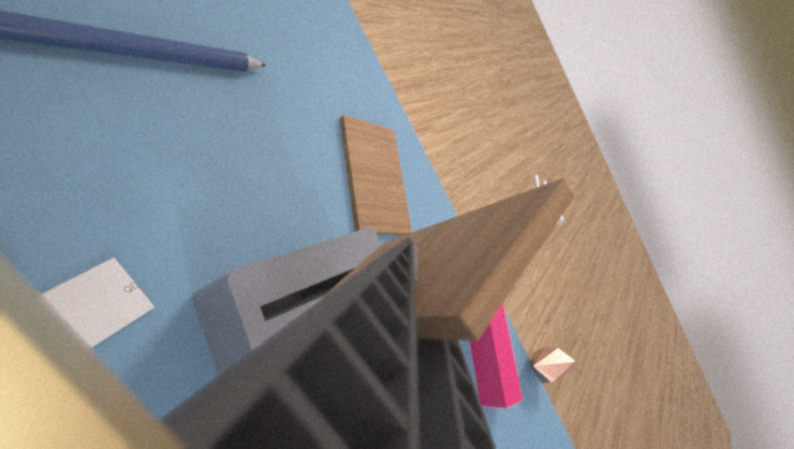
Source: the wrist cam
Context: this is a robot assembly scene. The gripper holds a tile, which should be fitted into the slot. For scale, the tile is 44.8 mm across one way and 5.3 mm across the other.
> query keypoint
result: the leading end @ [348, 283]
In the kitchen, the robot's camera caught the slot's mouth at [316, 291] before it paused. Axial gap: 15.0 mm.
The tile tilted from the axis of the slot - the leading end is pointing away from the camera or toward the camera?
away

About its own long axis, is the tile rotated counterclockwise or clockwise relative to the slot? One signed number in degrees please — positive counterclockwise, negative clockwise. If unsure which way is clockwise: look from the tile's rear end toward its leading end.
+19

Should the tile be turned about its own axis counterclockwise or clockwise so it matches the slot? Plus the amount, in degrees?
clockwise, 19°

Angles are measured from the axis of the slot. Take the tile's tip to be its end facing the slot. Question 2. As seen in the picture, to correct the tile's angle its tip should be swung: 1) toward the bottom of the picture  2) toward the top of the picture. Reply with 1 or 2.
1

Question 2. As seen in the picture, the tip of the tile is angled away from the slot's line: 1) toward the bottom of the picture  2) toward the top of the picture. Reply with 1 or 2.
2

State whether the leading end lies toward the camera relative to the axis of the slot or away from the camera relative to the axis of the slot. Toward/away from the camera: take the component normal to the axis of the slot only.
away

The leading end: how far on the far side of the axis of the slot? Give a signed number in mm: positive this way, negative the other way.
+4.7

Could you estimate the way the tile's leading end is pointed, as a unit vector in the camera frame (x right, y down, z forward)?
[-0.54, 0.23, 0.81]

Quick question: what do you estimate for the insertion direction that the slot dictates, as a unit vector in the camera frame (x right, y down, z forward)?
[-0.66, 0.28, 0.70]

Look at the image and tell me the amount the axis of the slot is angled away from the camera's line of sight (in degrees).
30°

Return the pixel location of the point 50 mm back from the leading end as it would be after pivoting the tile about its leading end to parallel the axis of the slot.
[451, 253]

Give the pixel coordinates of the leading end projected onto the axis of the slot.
[337, 285]

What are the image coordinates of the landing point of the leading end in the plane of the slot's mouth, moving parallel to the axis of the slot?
[327, 289]
